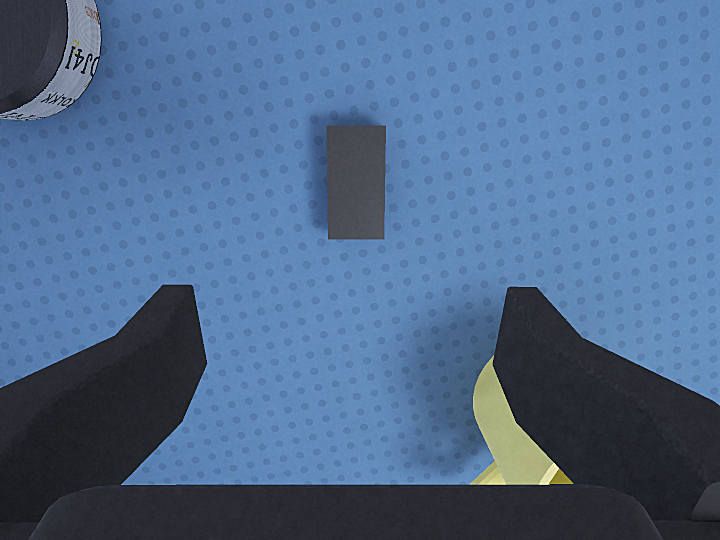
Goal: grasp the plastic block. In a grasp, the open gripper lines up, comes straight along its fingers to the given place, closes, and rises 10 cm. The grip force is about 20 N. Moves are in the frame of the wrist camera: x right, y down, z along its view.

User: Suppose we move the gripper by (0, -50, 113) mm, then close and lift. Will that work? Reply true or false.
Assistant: false

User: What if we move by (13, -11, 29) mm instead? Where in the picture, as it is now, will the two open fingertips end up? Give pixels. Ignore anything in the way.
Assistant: (285, 272) and (516, 274)
